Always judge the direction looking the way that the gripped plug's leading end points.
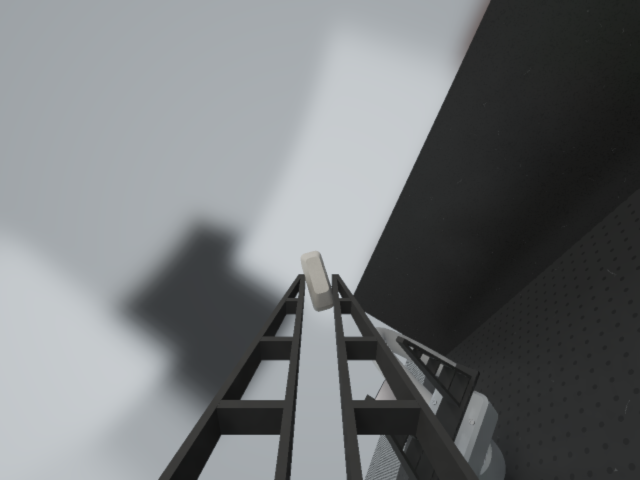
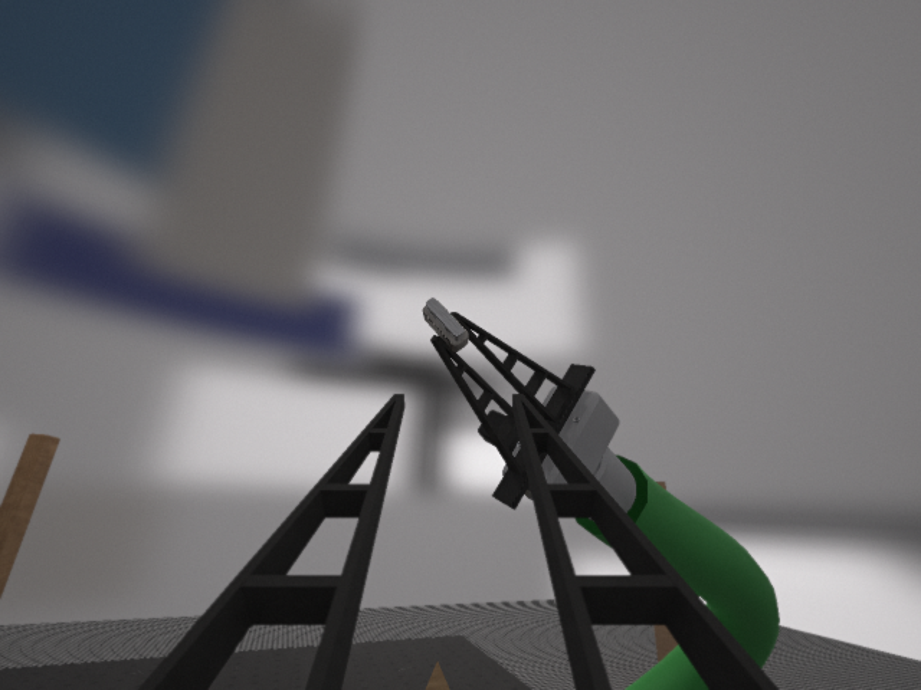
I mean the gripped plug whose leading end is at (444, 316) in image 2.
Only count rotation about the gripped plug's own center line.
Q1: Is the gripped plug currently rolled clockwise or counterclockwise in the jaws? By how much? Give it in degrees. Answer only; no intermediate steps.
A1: counterclockwise, 16°

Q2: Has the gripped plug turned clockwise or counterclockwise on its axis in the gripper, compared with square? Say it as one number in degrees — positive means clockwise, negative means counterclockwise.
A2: -16

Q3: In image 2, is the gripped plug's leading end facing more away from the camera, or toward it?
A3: toward
